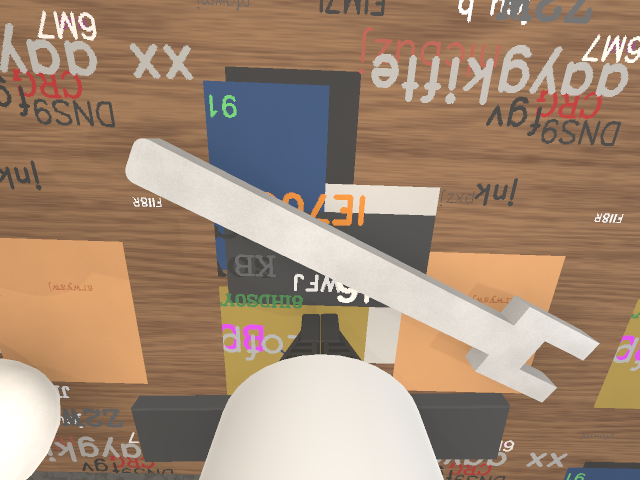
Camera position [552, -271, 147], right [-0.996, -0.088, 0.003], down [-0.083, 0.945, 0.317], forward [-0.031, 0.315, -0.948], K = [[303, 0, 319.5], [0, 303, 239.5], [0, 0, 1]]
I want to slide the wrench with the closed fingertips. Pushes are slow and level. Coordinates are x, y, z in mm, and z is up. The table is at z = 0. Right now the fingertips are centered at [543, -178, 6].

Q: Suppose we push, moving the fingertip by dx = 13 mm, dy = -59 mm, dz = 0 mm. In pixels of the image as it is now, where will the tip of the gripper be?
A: [303, 210]

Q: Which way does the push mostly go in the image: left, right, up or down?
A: up

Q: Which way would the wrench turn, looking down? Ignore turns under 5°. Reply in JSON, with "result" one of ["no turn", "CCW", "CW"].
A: {"result": "CW"}

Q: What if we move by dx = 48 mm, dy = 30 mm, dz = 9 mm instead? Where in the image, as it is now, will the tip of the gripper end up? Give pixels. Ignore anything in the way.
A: [225, 371]

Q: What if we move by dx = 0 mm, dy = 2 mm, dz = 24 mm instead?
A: [319, 354]

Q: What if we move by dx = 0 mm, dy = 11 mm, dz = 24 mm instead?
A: [318, 368]
